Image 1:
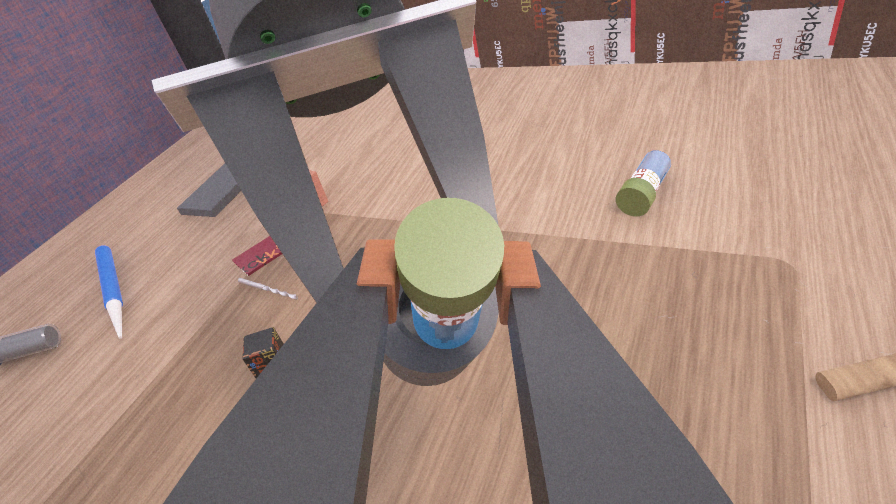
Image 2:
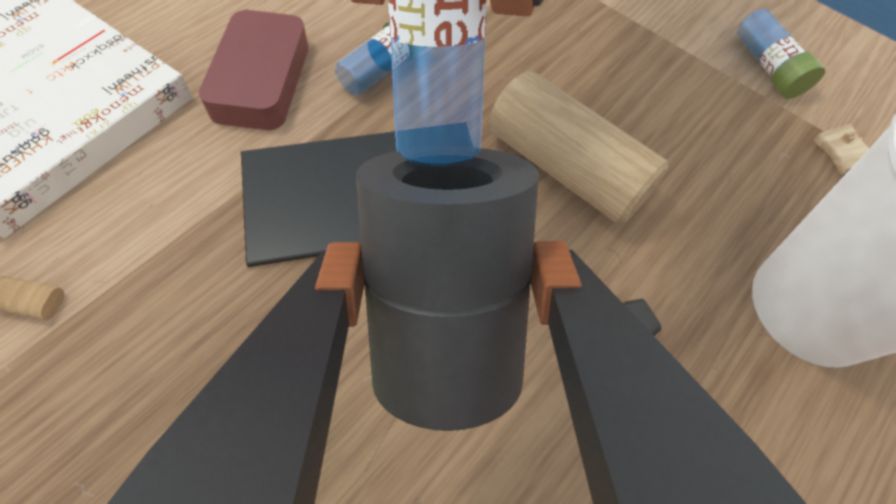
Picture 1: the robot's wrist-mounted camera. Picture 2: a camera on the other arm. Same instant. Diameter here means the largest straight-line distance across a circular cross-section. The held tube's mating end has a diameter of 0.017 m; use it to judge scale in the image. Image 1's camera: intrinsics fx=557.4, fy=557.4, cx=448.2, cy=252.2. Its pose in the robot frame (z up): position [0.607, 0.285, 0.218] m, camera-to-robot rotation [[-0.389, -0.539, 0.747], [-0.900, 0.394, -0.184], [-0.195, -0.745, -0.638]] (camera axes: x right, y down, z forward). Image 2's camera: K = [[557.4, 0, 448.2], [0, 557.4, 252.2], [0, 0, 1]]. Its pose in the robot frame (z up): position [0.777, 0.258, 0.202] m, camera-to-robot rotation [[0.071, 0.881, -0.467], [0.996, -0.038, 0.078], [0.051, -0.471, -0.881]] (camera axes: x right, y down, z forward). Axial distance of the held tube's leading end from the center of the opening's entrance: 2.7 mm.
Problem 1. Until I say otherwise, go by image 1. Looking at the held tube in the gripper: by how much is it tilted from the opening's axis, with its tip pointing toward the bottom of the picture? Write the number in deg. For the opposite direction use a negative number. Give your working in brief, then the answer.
Tip at [445, 317]
30 mm back along its center line: [447, 276]
If it were straight, that would be at [454, 291]
The difference has a component of 15.8 px toward the top of the picture
At about 4.64 px/mm, that's 15.8 / 4.64 = 3.4 mm
Its tail end leans asin(3.4 / 30) = 7° that way, so its tip points toward the bottom of the picture
=> 7
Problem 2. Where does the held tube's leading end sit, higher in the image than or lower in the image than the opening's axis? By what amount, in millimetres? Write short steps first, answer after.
Tip at [445, 317], opening at [432, 305]
Gap along the axis ≈ 2.7 mm
Pushed straight in, it lands at [445, 319]
Its miss has a component of 14.5 px toward the bottom of the picture
Scale that way ≈ 3.72 px/mm
Offset = 14.5 / 3.72 = 3.9 mm
=> 3.9 mm lower
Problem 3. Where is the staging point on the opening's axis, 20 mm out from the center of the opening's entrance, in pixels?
[435, 287]
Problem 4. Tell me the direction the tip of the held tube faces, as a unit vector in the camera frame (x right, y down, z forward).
[-0.02, 0.40, 0.92]
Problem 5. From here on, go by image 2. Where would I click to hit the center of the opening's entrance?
[447, 170]
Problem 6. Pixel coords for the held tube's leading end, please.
[438, 150]
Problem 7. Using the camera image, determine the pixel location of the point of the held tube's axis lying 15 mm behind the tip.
[438, 75]
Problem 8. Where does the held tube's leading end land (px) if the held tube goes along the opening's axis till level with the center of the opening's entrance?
[438, 163]
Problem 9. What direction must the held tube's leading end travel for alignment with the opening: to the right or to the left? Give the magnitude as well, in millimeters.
1.8 mm right
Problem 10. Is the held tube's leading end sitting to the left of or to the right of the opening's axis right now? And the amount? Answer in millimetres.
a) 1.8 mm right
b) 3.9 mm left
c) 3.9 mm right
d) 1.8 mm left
d
